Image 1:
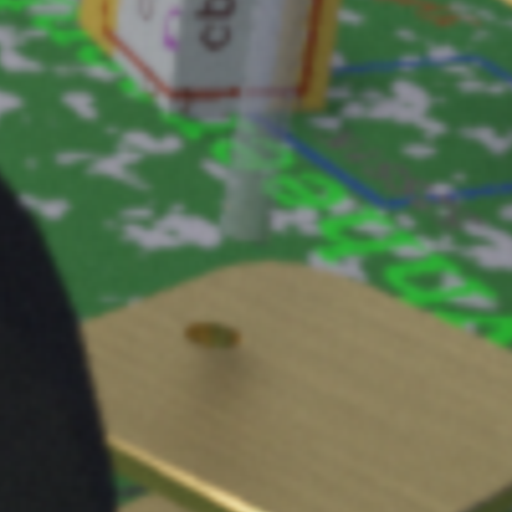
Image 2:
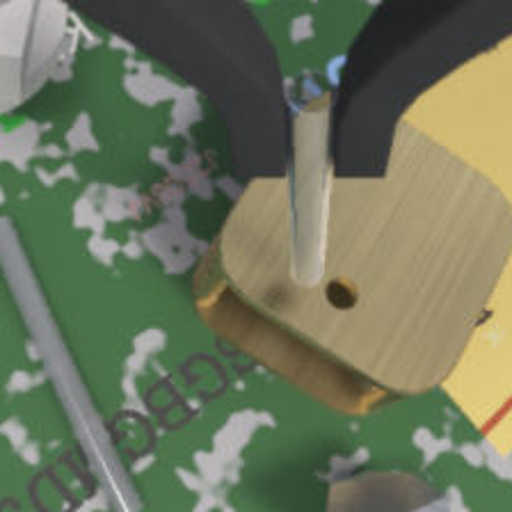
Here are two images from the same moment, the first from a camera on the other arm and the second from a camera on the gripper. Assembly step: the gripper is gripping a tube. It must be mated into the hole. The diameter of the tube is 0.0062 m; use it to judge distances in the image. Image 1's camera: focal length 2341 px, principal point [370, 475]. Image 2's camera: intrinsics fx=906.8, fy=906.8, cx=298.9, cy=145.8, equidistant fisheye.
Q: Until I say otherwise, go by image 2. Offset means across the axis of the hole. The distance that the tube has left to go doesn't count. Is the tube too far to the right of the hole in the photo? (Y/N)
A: N
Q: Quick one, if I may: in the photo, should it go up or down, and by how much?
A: Down, 1.0 mm
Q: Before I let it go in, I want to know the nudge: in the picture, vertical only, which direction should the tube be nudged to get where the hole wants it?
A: Down
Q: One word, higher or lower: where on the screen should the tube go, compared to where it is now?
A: lower
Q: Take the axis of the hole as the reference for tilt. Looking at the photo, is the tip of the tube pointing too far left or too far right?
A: It's pointing too far right.
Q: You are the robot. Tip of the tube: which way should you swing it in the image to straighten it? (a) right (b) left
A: b
